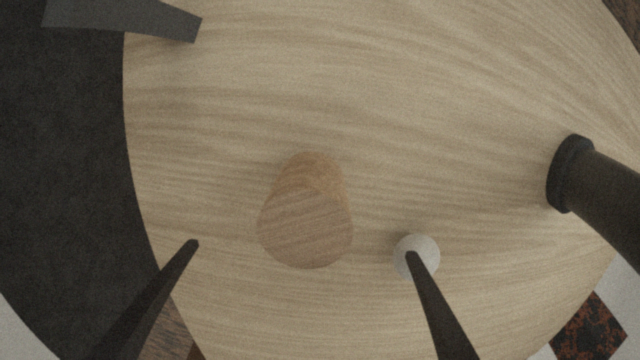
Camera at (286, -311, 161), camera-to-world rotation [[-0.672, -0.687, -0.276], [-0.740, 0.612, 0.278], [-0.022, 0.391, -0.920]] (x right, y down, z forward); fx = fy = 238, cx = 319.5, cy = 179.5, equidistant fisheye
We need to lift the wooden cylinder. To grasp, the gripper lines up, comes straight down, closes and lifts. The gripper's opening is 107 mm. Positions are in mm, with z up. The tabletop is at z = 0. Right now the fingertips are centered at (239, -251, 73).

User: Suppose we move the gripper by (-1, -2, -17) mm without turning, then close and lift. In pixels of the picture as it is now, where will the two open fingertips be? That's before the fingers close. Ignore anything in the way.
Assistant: (213, 223) and (401, 232)

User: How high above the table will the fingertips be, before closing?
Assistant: 56 mm

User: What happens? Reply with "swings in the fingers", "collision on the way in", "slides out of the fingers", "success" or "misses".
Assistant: success

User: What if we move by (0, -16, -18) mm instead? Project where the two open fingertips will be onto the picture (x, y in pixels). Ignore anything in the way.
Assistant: (225, 209) and (419, 217)

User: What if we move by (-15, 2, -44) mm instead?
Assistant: (241, 219) and (396, 225)

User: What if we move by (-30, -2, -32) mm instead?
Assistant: (256, 240) and (417, 245)

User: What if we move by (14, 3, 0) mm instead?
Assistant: (176, 227) and (386, 241)

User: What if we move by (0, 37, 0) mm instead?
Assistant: (173, 269) and (348, 288)

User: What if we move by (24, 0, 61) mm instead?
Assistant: (89, 293) and (416, 348)

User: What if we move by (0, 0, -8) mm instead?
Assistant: (204, 234) and (401, 244)

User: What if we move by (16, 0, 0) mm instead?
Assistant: (175, 221) and (388, 235)
